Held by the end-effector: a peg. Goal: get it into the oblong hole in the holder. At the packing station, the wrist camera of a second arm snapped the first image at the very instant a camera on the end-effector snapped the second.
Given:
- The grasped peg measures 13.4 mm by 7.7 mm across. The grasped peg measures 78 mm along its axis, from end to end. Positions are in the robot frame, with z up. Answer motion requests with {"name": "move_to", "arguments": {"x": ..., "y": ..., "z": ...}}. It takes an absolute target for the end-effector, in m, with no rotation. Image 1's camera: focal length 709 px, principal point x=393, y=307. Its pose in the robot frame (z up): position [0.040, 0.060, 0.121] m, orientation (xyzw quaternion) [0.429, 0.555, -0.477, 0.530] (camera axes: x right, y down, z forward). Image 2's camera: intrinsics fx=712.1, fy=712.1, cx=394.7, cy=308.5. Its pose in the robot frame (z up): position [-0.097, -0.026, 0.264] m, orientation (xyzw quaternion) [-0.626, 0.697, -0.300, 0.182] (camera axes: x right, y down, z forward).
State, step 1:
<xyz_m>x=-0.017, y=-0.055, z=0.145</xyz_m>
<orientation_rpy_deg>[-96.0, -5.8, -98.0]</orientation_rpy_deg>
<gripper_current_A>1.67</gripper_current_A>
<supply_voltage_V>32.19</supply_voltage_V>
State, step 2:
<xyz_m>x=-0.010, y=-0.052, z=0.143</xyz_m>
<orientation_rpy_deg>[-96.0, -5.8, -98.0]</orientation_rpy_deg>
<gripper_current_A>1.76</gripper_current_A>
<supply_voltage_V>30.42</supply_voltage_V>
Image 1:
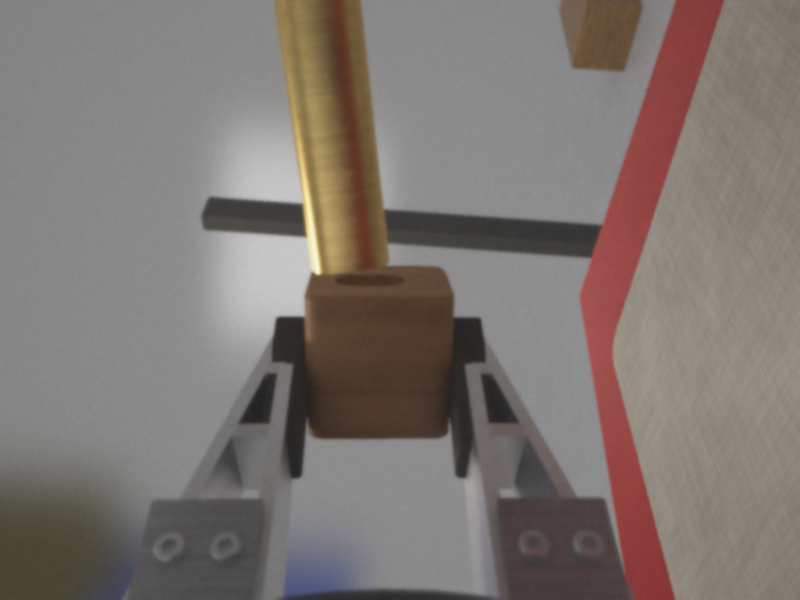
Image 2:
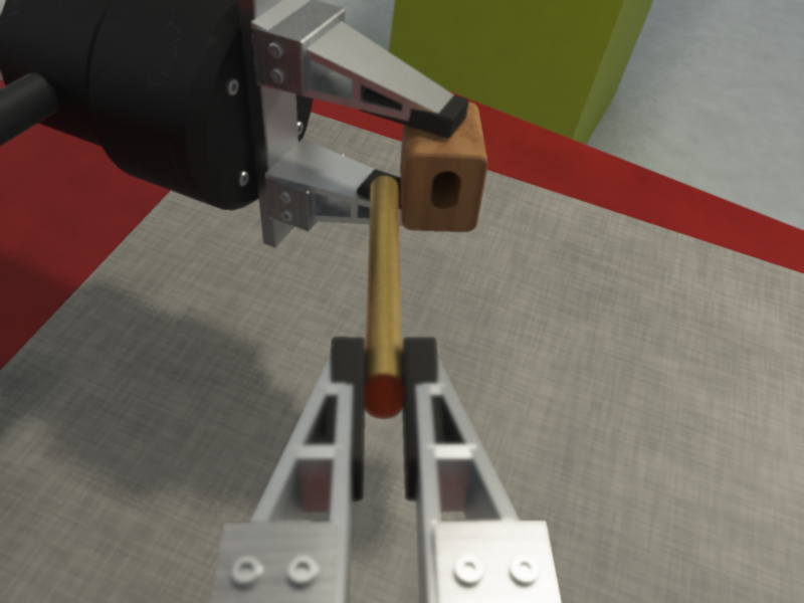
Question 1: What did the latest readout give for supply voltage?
30.42 V
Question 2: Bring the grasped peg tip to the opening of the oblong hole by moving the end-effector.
{"name": "move_to", "arguments": {"x": -0.005, "y": -0.071, "z": 0.141}}
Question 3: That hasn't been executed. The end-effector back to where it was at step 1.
{"name": "move_to", "arguments": {"x": -0.017, "y": -0.055, "z": 0.145}}
